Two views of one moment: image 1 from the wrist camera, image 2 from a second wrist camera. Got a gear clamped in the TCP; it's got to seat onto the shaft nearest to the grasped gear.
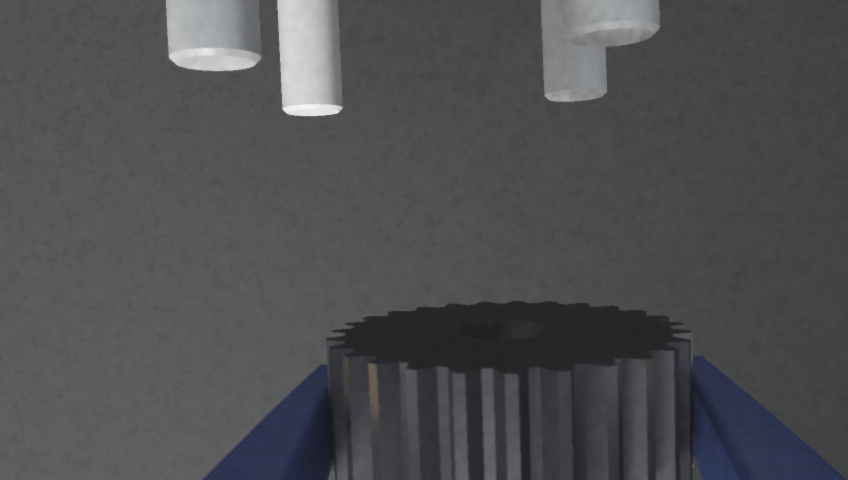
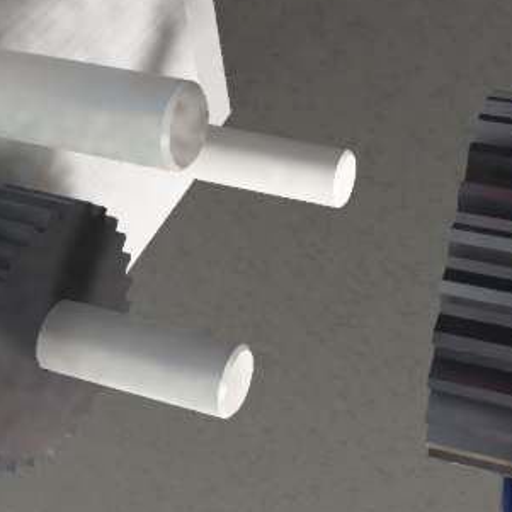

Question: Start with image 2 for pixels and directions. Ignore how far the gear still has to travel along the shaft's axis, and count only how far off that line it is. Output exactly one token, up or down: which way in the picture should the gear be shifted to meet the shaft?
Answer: up
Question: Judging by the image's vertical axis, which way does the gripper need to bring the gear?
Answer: Up
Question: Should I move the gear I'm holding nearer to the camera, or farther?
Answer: I should move it nearer.
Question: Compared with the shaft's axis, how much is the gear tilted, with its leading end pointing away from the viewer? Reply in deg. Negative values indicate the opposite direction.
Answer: -2
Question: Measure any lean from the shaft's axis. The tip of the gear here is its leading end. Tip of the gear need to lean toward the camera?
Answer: No
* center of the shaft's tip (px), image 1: [611, 38]
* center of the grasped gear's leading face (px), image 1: [505, 329]
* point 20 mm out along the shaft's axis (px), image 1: [617, 220]
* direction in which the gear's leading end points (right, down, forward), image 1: [-0.03, -1.00, -0.07]
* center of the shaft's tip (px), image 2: [189, 127]
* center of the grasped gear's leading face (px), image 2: [467, 270]
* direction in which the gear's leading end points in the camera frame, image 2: [-0.96, -0.15, 0.23]
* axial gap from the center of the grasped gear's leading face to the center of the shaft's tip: 31.7 mm
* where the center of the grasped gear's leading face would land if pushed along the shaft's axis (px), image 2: [205, 214]
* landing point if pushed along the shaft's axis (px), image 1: [493, 45]
